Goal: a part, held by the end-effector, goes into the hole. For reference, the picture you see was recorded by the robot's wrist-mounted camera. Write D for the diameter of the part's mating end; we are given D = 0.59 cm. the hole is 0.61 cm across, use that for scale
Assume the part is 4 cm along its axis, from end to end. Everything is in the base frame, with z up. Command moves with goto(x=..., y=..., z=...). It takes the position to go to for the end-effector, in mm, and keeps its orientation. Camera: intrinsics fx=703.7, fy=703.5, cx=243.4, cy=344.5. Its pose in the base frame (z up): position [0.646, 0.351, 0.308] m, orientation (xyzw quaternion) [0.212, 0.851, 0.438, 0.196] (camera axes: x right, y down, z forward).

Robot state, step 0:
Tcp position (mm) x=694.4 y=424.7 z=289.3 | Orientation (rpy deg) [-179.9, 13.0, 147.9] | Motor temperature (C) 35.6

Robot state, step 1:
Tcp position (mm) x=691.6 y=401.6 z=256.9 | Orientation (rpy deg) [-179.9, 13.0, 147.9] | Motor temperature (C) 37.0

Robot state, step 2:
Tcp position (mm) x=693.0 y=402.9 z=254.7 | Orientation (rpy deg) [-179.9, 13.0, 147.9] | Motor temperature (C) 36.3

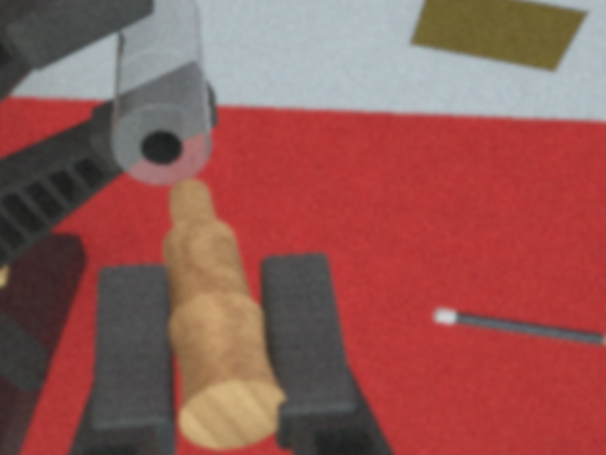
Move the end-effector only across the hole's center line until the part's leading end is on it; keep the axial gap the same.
goto(x=692.5, y=396.1, z=255.1)
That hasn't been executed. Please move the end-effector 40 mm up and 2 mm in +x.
goto(x=695.0, y=402.9, z=294.7)
